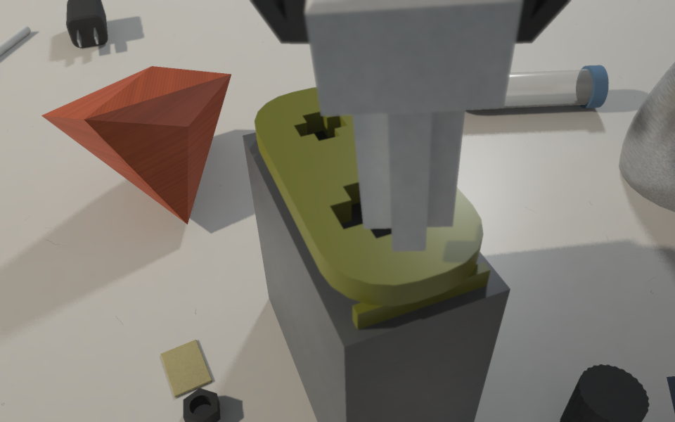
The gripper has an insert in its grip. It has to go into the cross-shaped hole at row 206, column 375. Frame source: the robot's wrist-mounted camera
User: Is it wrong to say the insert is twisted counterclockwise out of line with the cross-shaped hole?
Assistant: Yes

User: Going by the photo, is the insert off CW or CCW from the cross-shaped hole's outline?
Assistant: It's off 24.3° CW.

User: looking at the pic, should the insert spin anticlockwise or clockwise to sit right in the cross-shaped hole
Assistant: anticlockwise

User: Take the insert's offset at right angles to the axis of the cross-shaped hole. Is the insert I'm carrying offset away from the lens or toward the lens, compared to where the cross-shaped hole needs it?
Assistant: It's offset toward the lens.

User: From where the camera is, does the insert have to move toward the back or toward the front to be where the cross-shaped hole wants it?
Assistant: back

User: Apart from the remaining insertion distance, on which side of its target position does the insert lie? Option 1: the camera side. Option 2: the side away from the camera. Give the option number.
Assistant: 1

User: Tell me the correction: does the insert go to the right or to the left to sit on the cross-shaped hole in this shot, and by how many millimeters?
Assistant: To the left, 7.9 millimeters

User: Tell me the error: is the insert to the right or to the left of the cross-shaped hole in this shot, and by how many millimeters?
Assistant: To the right, 7.9 millimeters

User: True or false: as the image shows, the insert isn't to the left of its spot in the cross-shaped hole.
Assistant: True

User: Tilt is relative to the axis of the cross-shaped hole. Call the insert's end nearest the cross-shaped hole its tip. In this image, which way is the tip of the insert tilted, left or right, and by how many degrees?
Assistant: Right, 3.1 degrees

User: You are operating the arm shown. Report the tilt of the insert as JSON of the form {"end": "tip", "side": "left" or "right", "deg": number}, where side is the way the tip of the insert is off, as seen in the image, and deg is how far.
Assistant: {"end": "tip", "side": "right", "deg": 3.1}

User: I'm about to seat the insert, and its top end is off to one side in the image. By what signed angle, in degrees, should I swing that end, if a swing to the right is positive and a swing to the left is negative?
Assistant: 3.1°

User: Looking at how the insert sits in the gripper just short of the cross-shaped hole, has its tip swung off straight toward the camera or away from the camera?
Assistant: Its tip has swung 10.1° away from the camera.

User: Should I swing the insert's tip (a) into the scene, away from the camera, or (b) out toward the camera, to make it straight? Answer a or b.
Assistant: b
